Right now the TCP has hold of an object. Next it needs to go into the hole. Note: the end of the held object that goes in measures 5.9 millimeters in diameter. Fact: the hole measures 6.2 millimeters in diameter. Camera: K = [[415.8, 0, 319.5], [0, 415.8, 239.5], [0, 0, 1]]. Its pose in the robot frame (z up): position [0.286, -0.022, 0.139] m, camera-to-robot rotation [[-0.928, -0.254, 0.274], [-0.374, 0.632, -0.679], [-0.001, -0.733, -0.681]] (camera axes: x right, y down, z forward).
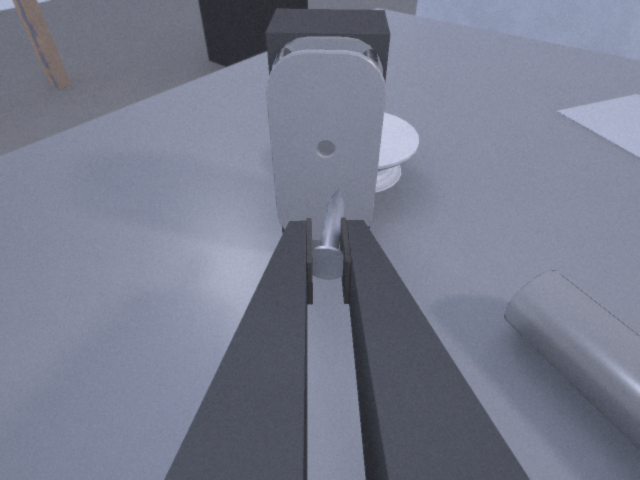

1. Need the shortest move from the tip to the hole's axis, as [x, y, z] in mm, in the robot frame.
[4.8, 1.7, 8.4]
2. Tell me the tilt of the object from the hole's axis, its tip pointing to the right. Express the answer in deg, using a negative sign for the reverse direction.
5
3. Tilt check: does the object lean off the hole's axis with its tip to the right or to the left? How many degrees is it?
5° right
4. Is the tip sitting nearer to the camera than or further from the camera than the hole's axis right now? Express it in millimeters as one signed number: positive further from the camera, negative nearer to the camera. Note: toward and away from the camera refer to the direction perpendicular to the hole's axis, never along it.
8
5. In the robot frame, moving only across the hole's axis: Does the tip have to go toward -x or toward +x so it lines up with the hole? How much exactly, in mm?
5 mm +x
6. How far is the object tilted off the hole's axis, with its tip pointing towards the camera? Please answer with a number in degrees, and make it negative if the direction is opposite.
-1
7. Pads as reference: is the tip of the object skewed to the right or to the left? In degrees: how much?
9° right
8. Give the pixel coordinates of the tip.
(338, 189)
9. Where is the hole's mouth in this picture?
(325, 149)
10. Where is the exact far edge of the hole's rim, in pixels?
(325, 156)
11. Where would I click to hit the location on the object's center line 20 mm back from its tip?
(332, 225)
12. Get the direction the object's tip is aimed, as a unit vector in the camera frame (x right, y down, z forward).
[0.13, -0.66, 0.74]
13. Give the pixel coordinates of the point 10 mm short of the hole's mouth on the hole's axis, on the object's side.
(324, 164)
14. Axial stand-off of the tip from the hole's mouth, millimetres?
13 mm
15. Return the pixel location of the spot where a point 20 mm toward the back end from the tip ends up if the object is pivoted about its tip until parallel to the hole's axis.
(337, 226)
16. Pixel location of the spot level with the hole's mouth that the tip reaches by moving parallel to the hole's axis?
(339, 169)
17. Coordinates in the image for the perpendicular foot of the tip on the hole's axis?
(324, 169)
